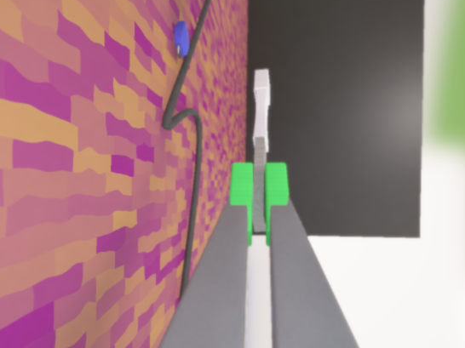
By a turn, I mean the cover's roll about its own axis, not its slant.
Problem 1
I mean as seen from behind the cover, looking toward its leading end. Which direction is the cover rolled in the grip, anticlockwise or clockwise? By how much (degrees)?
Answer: 6° anticlockwise
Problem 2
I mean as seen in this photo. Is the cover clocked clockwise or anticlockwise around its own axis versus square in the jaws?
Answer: anticlockwise
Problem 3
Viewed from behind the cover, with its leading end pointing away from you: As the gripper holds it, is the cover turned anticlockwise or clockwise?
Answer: anticlockwise
